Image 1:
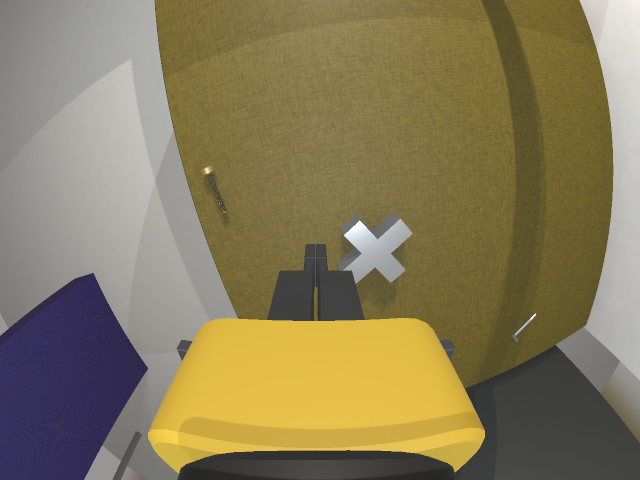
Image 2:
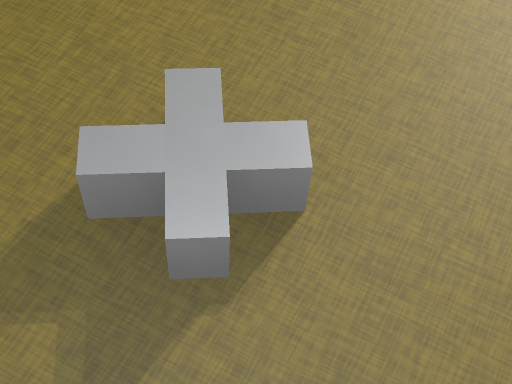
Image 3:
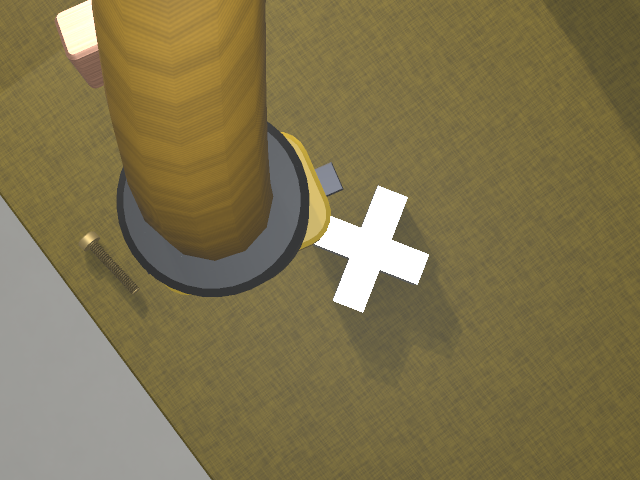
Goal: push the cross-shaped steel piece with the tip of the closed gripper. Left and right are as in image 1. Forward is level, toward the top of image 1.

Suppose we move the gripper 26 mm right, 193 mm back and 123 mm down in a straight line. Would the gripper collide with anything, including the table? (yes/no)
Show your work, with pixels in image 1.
Path of the gripper's tip: (315, 258) to (335, 349)
Height above the table: 133 mm to 10 mm
Nothing is in the way.
Answer: no
